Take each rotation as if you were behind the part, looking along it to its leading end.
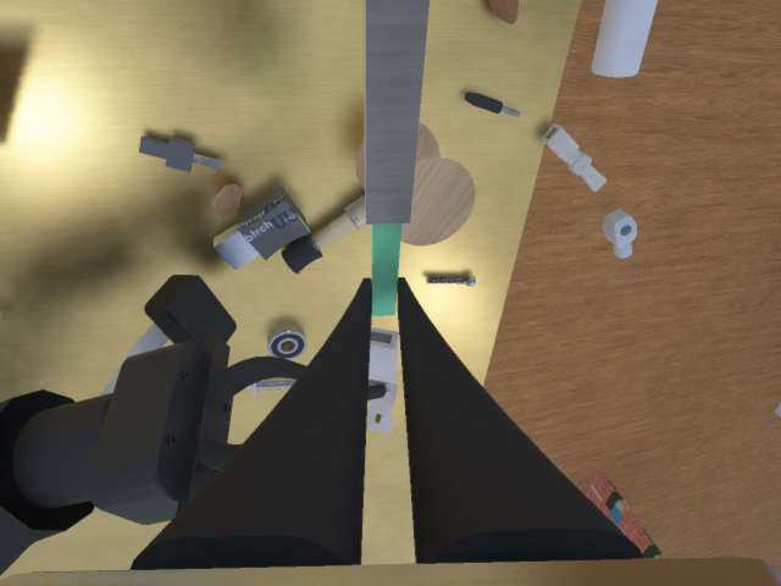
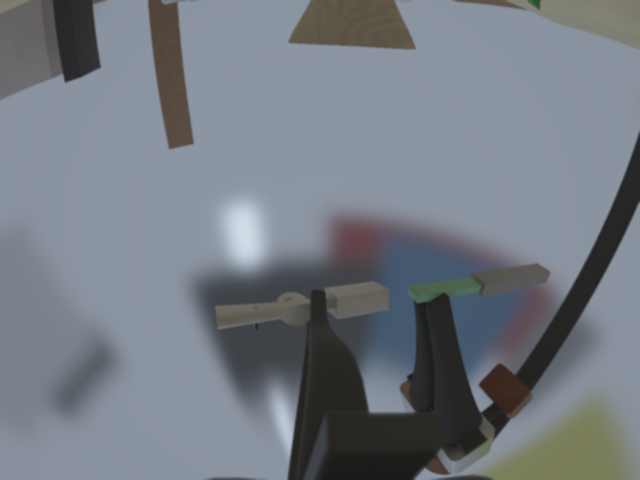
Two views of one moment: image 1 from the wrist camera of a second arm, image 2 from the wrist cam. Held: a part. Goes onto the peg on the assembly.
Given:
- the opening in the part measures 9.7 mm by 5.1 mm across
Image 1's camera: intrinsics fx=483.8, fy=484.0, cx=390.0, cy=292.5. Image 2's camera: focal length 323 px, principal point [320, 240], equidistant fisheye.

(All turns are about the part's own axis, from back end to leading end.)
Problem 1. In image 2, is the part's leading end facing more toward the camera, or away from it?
away
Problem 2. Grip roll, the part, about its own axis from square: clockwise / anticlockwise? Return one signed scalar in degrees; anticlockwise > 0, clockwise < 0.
17
